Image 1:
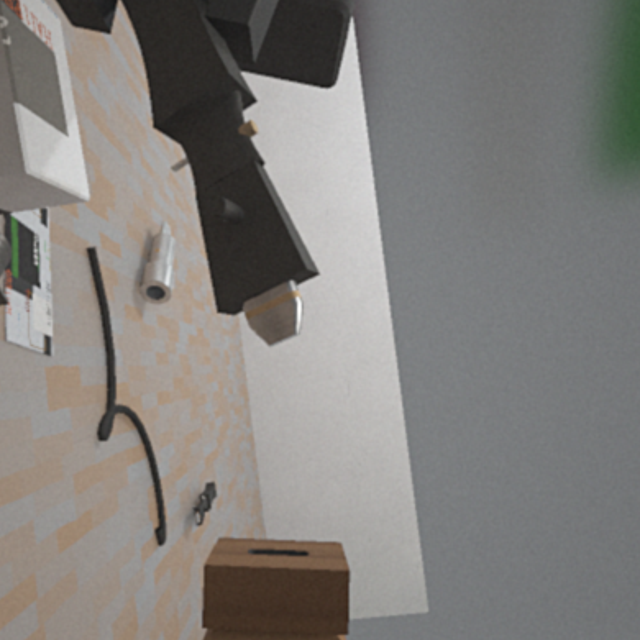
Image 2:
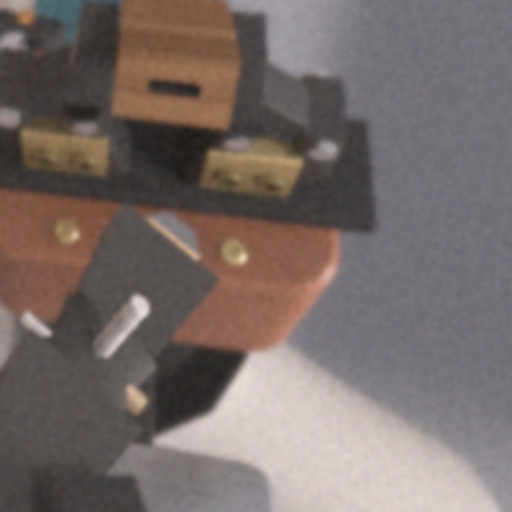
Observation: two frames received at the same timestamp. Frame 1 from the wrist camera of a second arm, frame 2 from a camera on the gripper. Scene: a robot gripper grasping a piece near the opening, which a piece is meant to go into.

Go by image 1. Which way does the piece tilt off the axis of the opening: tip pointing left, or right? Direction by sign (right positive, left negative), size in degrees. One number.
20

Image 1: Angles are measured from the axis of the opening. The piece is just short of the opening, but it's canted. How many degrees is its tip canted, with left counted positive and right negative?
-20°

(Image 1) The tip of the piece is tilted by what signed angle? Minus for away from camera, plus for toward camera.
+6°

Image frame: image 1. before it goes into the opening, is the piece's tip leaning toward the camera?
yes

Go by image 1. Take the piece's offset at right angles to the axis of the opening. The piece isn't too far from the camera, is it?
No, it isn't.

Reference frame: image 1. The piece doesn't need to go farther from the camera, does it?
Yes, it does.

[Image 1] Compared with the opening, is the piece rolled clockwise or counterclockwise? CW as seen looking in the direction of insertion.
clockwise

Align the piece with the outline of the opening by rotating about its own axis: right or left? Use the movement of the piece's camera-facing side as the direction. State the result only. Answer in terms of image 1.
right

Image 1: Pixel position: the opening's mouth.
(278, 552)

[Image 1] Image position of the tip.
(284, 340)

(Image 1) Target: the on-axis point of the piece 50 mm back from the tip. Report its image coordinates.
(174, 21)

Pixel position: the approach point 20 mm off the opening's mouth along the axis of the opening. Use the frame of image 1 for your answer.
(282, 402)

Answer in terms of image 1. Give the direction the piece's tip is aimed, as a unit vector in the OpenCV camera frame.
[0.32, 0.93, -0.16]

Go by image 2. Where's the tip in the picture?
(178, 225)

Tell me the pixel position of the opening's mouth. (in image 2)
(174, 88)

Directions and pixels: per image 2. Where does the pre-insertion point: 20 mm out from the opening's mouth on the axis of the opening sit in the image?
(179, 164)

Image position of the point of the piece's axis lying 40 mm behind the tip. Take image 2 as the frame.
(39, 440)

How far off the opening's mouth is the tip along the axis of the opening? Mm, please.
28.1 mm

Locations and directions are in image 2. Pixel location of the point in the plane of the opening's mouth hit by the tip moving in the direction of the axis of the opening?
(172, 108)

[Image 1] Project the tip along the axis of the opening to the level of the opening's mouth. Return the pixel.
(277, 560)

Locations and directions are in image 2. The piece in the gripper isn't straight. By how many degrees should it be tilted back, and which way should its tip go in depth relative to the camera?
9°, tip toward the camera

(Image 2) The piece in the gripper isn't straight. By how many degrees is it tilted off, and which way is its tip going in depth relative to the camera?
9°, tip away from the camera
